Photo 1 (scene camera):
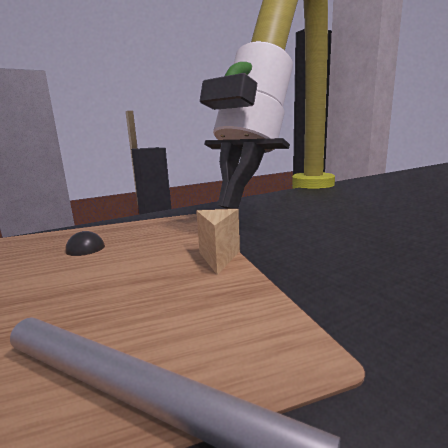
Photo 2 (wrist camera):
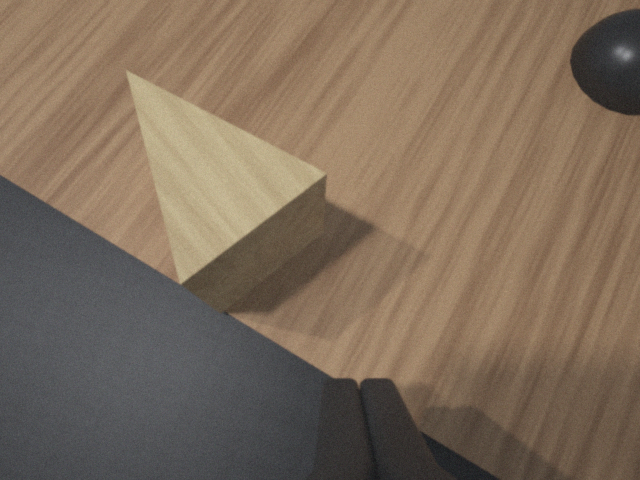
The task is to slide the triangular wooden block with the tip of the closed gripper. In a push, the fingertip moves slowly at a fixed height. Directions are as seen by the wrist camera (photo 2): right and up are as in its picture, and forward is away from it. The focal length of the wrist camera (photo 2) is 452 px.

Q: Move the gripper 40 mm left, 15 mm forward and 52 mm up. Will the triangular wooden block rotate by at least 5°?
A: Yes

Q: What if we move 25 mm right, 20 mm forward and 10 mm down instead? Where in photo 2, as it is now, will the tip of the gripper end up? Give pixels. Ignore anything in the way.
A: (445, 431)

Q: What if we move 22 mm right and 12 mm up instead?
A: (457, 367)

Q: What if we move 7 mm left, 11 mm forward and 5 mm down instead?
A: (323, 424)
